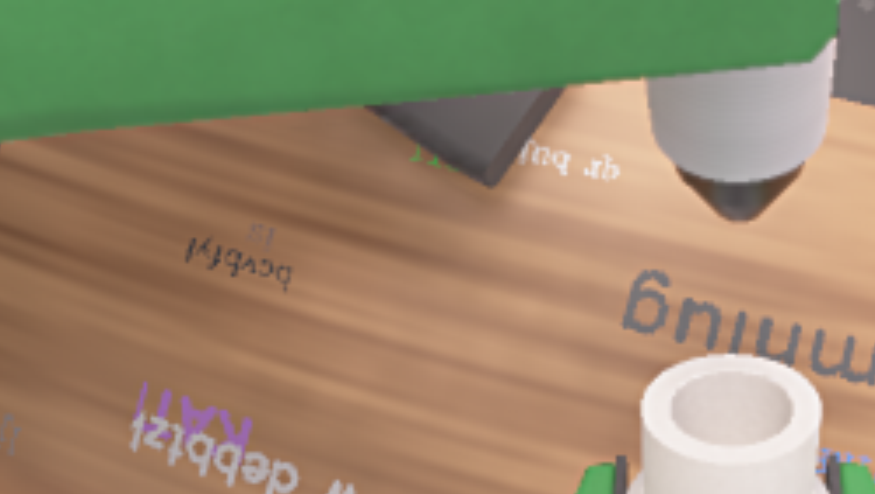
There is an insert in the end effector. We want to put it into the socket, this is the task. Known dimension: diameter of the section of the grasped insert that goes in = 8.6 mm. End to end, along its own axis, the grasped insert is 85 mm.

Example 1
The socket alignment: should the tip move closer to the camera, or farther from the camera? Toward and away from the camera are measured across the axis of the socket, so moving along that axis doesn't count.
Closer
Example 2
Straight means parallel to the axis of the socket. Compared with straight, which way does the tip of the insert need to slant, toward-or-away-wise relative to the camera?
Toward the camera
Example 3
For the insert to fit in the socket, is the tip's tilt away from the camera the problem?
Yes
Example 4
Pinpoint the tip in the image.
(739, 203)
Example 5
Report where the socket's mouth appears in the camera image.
(731, 406)
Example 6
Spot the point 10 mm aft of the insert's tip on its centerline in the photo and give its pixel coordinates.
(738, 89)
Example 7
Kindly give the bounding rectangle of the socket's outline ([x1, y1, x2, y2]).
[670, 370, 793, 445]
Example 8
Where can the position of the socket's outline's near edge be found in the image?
(730, 445)
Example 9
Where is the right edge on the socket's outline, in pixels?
(793, 407)
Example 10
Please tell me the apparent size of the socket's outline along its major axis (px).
123 px
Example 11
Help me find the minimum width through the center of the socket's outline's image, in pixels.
75 px
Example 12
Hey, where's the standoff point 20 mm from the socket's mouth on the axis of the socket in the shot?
(737, 154)
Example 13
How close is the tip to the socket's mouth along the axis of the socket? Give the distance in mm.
15.0 mm
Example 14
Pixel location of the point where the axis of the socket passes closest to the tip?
(736, 224)
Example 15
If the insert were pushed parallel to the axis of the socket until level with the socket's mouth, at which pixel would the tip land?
(735, 382)
